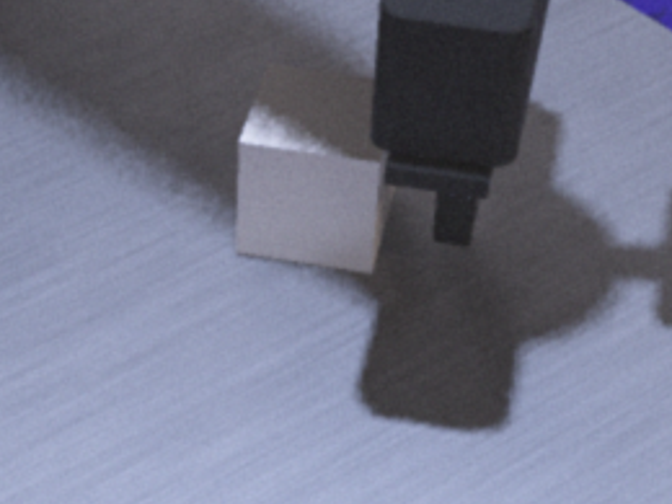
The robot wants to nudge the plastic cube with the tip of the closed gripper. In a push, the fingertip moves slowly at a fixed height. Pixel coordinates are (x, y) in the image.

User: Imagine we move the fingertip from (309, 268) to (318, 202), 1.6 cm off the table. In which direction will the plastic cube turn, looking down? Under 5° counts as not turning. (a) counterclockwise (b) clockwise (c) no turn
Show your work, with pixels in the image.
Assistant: In the image, it goes mostly up.
The center of mass is at (319, 167). Projected to the push's height, it's at (319, 174).
The push's line passes through the center of mass.
Pushing up, through the center of mass, slides it with almost no turn.
Answer: c
